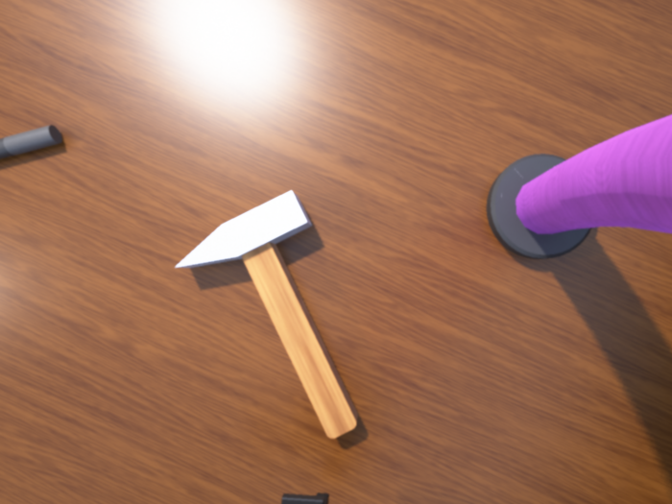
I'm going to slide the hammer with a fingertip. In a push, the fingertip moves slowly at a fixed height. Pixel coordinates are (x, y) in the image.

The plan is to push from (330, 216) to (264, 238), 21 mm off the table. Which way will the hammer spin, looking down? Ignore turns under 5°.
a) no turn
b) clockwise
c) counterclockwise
a
